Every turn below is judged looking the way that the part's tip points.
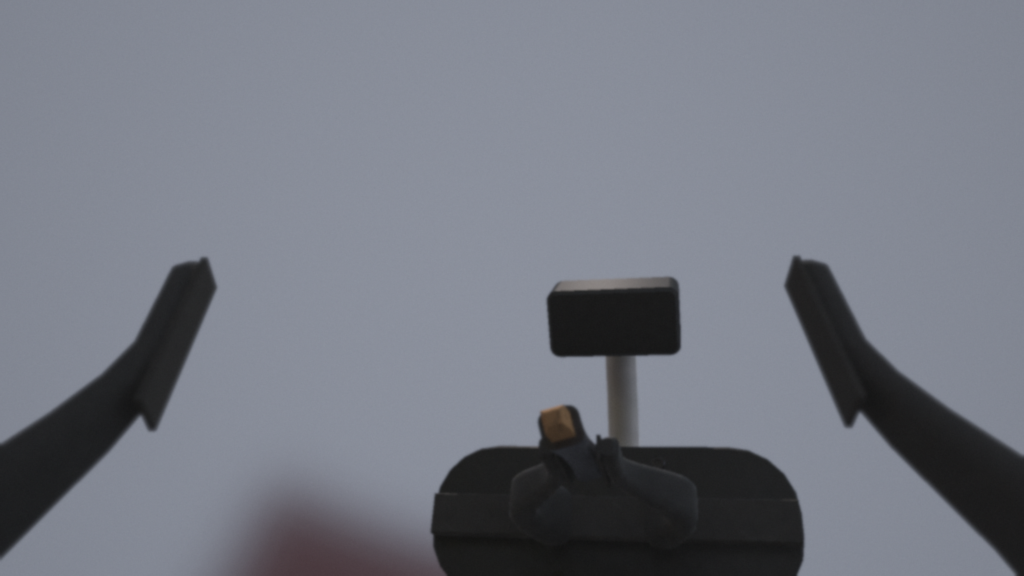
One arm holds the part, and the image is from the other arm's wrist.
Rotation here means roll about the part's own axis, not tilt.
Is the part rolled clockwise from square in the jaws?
Yes
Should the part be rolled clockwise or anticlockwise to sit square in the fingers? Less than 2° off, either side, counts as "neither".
Anticlockwise
